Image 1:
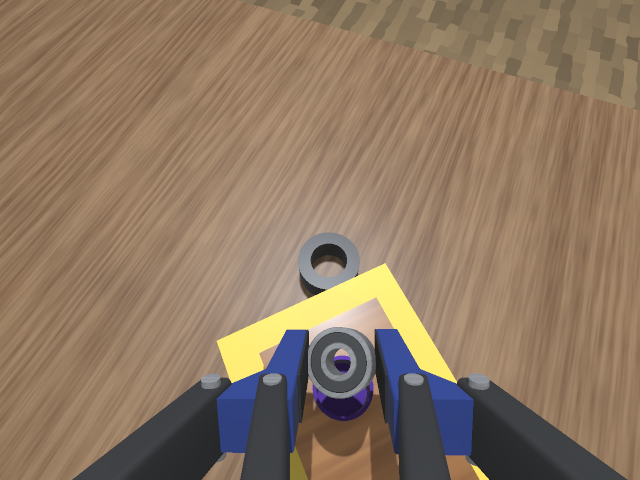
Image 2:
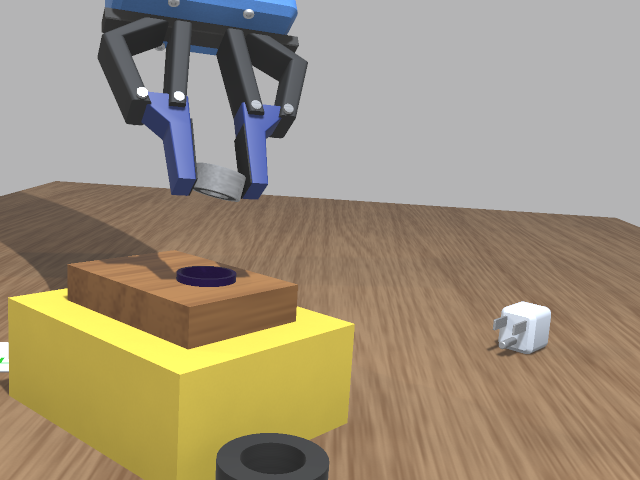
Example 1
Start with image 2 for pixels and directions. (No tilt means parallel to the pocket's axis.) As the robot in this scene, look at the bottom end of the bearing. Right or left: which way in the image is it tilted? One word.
left
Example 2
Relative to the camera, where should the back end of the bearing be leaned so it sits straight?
Toward the camera
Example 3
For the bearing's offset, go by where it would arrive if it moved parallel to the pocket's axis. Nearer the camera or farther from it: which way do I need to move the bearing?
Farther from it.
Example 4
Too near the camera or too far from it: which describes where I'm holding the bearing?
Too near the camera.
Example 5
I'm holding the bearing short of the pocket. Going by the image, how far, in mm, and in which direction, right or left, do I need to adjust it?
2.1 mm, left
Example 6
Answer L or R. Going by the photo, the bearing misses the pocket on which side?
R
